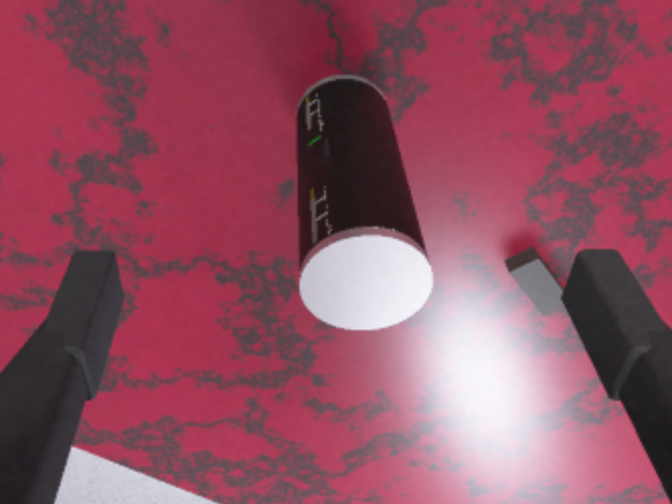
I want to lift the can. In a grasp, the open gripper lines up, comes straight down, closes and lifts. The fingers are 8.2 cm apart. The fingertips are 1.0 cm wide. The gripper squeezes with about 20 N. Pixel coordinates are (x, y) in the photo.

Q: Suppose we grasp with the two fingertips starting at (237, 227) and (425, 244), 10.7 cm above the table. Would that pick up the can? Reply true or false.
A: true
